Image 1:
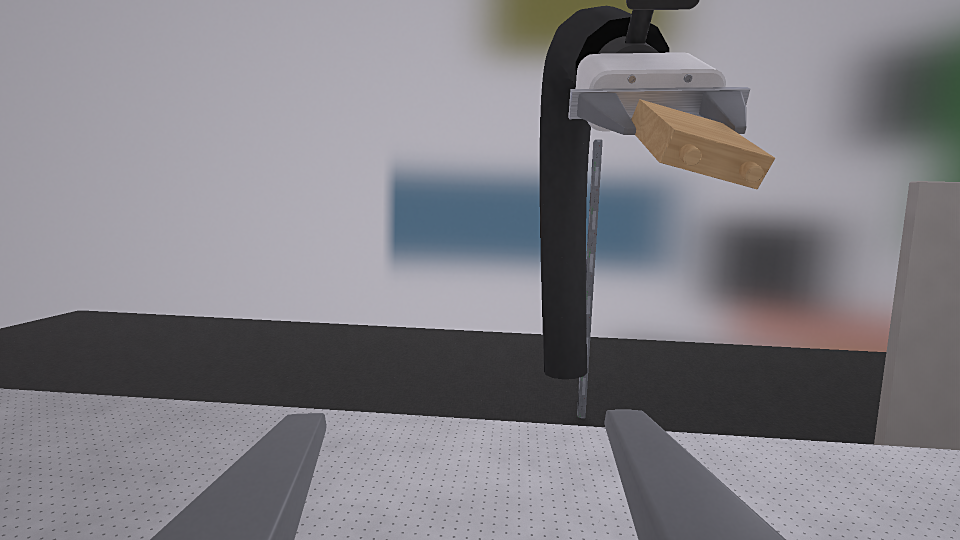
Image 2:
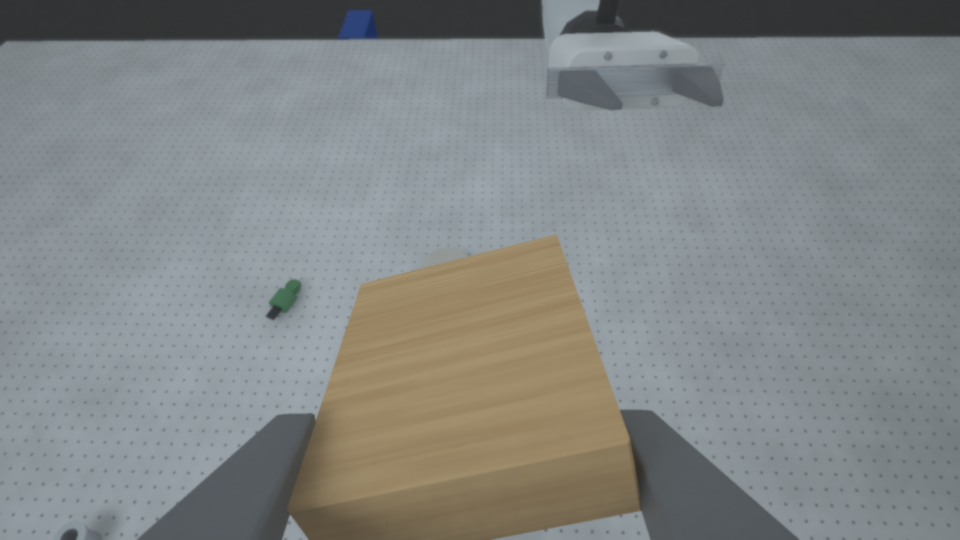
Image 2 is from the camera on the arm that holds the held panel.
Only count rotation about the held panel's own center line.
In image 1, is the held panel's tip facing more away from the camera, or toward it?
Toward

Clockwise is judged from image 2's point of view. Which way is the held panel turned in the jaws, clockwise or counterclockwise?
Counterclockwise

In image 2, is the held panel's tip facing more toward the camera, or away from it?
Away

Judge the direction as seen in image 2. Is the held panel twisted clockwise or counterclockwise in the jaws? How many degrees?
16° counterclockwise
